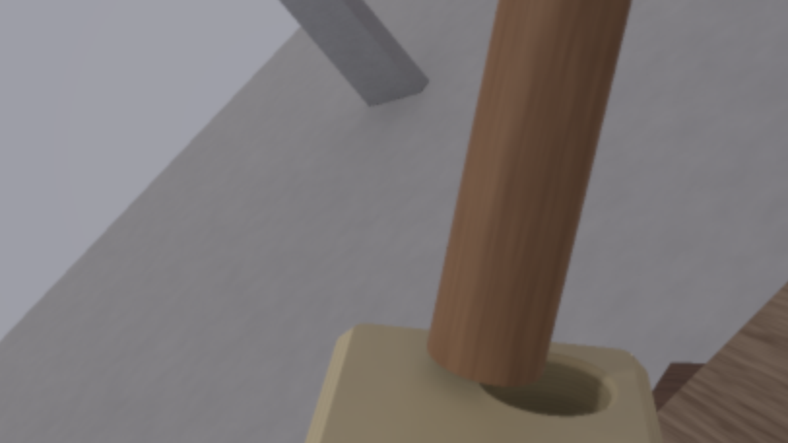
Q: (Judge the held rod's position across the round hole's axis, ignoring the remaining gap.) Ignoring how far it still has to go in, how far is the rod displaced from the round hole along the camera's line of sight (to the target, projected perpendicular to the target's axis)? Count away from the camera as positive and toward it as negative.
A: +2.4 mm
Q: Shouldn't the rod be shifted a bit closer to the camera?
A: Yes
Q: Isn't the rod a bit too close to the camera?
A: No
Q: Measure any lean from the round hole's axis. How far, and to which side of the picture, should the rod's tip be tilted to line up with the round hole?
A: 7° to the right
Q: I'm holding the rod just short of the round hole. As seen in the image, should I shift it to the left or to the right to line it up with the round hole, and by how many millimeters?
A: To the right, 7.2 mm
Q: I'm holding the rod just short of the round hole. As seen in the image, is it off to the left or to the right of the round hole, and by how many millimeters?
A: To the left, 7.2 mm
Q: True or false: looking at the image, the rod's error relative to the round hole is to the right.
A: False
